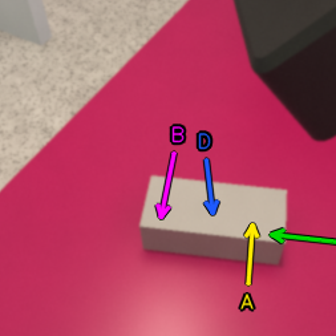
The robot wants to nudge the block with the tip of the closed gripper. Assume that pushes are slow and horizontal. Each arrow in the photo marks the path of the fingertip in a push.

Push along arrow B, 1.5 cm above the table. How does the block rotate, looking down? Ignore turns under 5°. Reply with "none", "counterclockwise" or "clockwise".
counterclockwise
